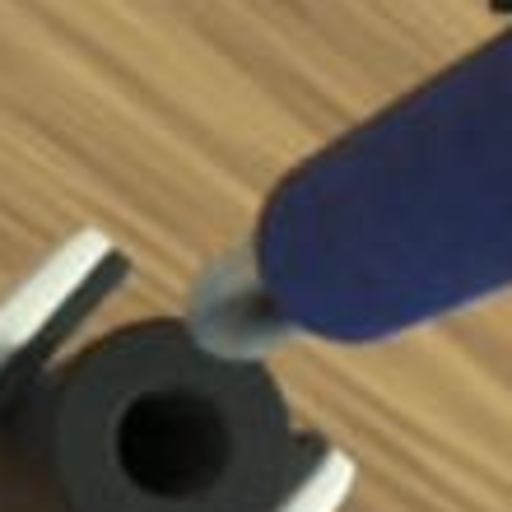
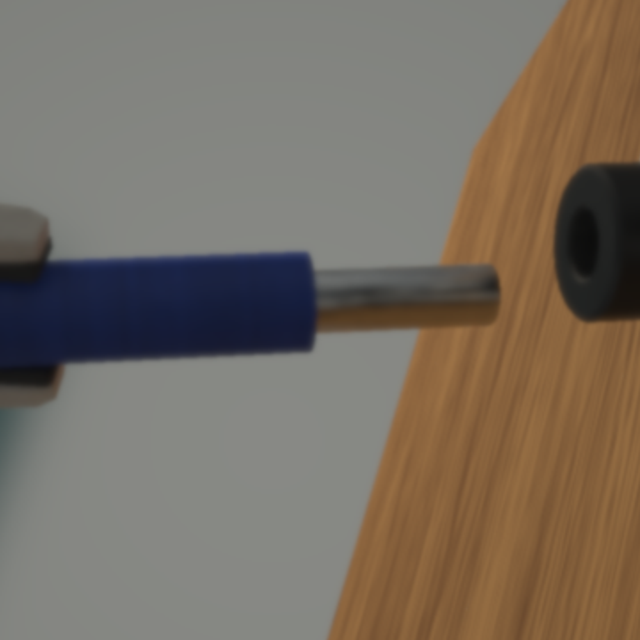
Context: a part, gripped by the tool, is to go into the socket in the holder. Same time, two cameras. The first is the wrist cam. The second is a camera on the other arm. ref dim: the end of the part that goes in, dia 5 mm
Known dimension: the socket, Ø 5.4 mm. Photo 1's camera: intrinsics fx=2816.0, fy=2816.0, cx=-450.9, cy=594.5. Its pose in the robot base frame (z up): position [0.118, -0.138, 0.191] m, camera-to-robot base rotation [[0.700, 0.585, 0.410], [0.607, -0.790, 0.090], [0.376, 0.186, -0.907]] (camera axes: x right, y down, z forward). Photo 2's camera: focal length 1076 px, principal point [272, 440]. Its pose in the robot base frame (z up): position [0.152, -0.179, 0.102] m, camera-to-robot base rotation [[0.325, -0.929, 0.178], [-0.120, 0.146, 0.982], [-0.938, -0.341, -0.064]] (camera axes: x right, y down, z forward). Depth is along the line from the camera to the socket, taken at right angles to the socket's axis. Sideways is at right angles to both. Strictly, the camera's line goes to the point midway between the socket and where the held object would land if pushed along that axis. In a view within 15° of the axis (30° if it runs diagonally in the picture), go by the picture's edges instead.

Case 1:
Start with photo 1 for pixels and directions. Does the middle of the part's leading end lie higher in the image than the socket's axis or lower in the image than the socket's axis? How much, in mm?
4.4 mm higher
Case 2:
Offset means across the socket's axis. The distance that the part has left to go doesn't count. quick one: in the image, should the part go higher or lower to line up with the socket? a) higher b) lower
b
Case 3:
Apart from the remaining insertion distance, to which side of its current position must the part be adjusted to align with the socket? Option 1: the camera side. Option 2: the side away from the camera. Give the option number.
1
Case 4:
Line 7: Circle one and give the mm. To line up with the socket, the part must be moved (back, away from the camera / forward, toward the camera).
Forward, toward the camera, 3.5 mm
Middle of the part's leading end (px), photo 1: [235, 307]
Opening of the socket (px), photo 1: [171, 441]
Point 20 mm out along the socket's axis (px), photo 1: [312, 384]
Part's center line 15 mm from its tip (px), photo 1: [350, 246]
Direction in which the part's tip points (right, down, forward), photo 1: [-0.07, 0.06, 1.00]
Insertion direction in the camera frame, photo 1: [-0.07, 0.06, 1.00]
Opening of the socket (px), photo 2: [582, 244]
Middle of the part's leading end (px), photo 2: [490, 294]
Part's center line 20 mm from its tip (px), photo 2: [246, 304]
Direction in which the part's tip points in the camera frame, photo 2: [0.99, -0.06, 0.13]
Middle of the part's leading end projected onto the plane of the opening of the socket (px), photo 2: [560, 291]
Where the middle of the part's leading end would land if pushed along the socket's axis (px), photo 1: [196, 327]
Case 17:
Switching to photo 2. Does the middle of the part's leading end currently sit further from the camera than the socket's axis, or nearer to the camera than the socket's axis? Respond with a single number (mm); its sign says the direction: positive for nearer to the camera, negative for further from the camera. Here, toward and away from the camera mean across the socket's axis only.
-4.3
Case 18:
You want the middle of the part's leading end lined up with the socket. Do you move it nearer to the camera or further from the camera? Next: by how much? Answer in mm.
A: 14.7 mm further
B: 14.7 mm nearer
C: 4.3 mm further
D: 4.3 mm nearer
D
